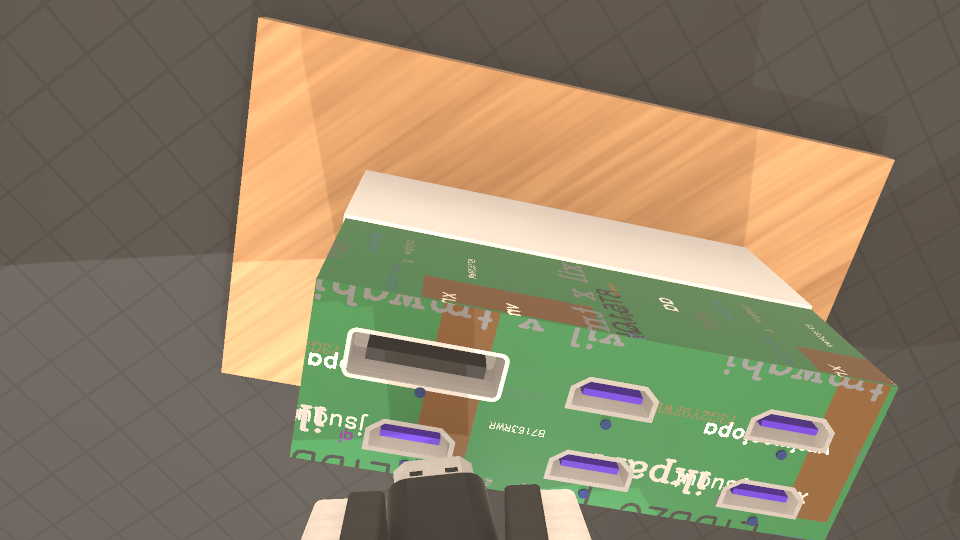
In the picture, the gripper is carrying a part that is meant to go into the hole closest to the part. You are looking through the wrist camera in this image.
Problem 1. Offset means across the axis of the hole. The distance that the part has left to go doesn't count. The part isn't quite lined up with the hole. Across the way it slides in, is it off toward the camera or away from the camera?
away
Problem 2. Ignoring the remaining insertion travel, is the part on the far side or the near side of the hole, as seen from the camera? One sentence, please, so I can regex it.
It is on the far side.
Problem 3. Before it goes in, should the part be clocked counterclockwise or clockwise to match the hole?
clockwise
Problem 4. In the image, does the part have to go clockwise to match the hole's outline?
Yes.
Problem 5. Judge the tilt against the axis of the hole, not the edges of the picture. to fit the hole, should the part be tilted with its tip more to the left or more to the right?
right
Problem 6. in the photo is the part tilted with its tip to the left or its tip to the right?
left
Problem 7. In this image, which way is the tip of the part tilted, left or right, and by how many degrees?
Left, 6 degrees
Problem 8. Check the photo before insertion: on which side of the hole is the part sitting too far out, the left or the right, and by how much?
The right, 4.5 mm
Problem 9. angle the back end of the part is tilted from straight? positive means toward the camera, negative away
+3°
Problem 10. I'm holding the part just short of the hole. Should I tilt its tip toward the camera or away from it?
Toward the camera.
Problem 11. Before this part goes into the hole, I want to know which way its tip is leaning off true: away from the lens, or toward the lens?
Away from the lens
